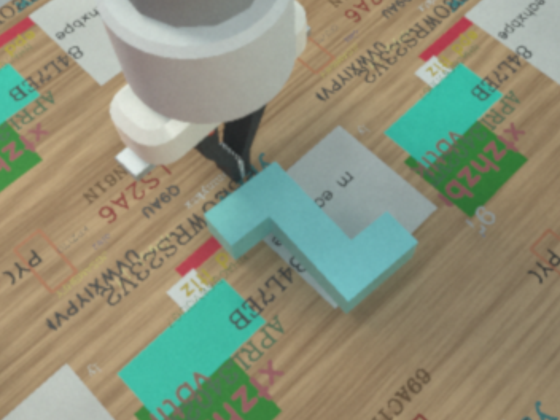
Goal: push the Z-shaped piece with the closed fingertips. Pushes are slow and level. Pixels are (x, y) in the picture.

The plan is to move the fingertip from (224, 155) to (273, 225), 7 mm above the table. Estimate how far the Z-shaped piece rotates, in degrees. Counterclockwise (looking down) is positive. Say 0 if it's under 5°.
10
